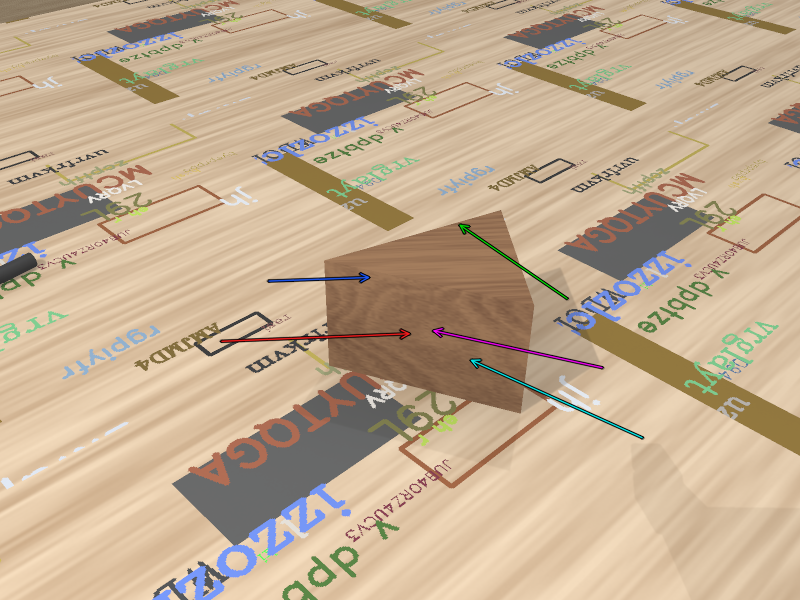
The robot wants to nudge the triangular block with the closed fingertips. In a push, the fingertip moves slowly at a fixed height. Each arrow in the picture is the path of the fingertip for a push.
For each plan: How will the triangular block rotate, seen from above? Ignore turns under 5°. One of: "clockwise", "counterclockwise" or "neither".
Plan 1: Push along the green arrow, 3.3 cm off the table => counterclockwise
